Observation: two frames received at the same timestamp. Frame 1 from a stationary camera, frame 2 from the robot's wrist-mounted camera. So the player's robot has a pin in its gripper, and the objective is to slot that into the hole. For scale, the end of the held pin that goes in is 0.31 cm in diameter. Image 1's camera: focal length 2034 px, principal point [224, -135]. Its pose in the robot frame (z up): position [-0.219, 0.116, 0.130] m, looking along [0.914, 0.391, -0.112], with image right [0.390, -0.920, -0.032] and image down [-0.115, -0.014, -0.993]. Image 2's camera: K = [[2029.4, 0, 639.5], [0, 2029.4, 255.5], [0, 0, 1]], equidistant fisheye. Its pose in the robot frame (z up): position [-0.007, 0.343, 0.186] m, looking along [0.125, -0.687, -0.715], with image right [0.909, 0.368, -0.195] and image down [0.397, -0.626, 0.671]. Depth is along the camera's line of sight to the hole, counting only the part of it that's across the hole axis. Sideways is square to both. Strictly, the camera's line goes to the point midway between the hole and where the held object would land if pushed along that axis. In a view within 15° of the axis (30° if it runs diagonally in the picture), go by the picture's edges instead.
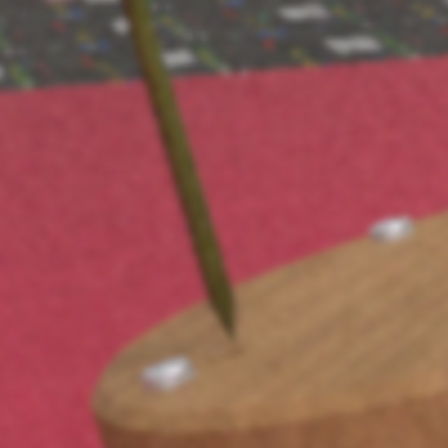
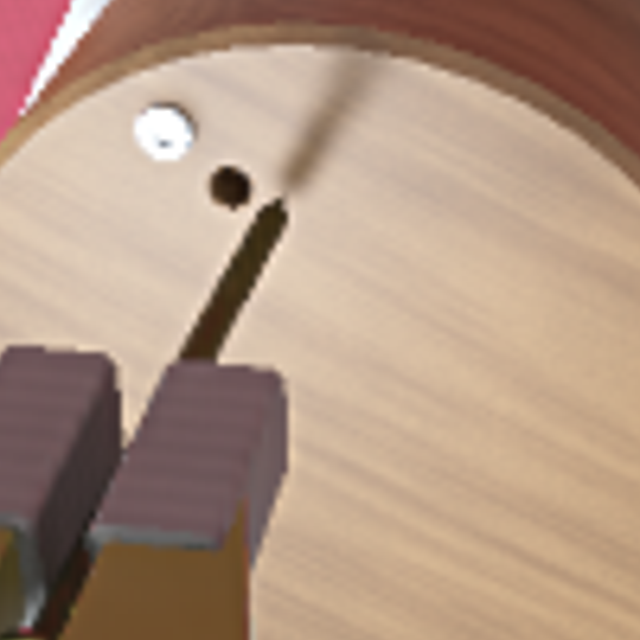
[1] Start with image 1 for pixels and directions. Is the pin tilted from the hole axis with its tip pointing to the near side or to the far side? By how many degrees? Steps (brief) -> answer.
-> If it were straight, the pin would be seen about 79° from end-on
It's seen about 77° from end-on
Its back end leans 79 - 77 = 2° to the near side, so its tip points to the far side
Answer: 2° to the far side
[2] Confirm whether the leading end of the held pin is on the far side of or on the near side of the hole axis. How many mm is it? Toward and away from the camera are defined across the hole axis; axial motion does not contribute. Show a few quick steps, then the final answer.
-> Image 1: tip at [234, 341], hole at [226, 354]
Image 2: tip at [283, 198], hole at [230, 188]
Let g be the gap along the axis, d the offset away from image 1's camera, and s the offset to the right in image 1
s ≈ 1.2 mm
In image 1 it looks 1.1 mm out along the axis: 0.98 g + 0.19 d = 1.1
In image 2 it looks 5.0 mm across the axis (right is positive): 0.84 d + 0.54 s = 5.0
Solving: g = 0.1 mm, d = 5.2 mm
Answer: 5.2 mm to the far side
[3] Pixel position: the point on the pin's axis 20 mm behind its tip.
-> [183, 169]
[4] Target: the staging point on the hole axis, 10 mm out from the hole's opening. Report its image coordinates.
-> [200, 265]
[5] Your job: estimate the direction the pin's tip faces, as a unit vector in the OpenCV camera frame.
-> [0.28, 0.96, 0.01]
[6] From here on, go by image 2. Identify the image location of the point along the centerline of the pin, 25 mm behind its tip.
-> [211, 330]
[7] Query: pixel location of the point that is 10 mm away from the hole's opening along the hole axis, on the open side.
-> [205, 236]
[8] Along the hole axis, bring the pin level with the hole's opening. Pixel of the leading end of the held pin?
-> [283, 197]
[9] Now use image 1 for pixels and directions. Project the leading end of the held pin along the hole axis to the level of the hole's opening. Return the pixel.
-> [234, 342]
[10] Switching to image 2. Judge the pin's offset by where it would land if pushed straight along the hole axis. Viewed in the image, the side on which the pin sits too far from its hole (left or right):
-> Right
